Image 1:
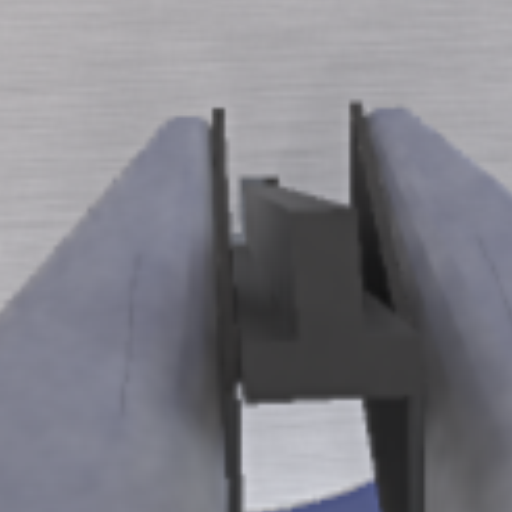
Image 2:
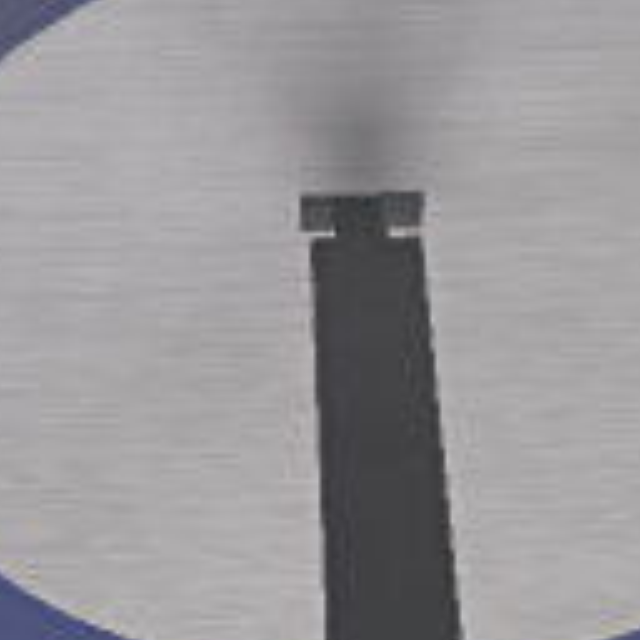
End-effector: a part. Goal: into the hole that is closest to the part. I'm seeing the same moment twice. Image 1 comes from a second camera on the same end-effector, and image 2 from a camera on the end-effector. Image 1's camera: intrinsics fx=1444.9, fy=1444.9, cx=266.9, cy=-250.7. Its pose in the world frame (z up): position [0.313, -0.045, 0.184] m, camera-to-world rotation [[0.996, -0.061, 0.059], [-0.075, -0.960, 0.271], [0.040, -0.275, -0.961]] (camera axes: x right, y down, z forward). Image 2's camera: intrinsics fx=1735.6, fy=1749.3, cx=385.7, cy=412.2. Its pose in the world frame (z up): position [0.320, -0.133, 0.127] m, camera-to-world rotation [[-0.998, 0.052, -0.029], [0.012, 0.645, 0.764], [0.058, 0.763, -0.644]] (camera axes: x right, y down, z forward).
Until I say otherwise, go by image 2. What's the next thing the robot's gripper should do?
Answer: It's lined up and straight, so guide it straight in.
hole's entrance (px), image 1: (260, 223)
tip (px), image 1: (260, 227)
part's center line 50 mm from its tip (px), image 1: (293, 262)
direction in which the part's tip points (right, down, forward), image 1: [-0.04, 0.28, 0.96]
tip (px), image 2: (365, 276)
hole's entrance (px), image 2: (361, 239)
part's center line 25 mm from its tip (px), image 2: (387, 591)
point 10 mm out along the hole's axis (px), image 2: (369, 348)
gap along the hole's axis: 3.7 mm
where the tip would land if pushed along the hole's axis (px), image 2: (362, 236)
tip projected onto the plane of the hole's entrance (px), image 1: (259, 225)
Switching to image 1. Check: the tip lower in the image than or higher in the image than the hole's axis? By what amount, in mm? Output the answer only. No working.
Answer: lower, 0.2 mm
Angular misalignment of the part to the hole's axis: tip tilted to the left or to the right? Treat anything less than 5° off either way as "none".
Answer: none
